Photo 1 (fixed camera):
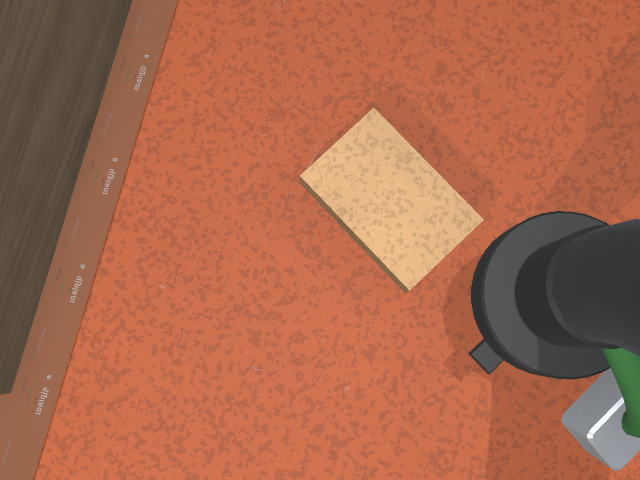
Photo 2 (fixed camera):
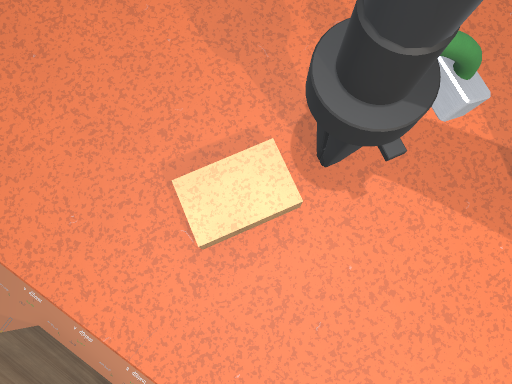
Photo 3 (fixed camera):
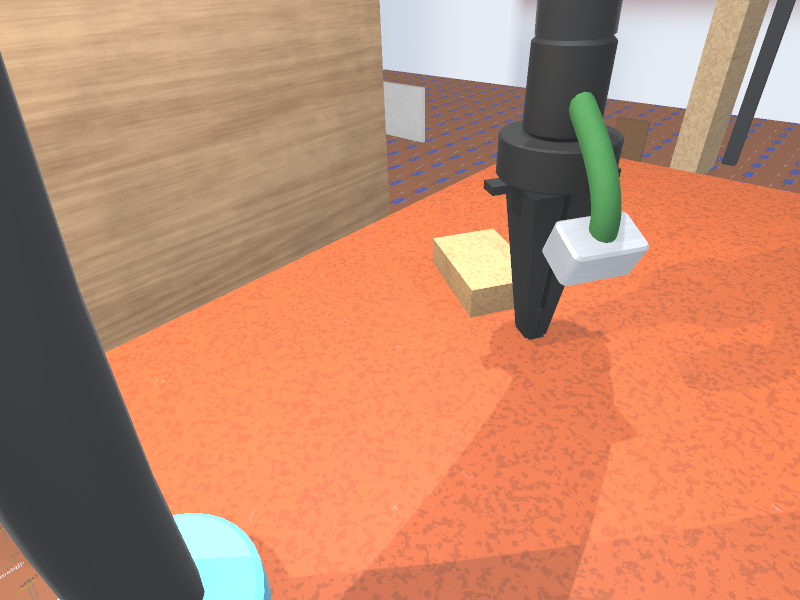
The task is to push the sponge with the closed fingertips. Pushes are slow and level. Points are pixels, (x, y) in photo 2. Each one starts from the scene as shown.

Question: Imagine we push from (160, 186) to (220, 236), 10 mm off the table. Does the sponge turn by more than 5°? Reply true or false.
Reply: true

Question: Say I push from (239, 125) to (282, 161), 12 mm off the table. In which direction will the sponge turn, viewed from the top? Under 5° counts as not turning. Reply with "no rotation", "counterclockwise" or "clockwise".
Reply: clockwise

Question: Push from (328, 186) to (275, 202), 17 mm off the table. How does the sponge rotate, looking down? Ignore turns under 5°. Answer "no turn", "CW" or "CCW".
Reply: CW
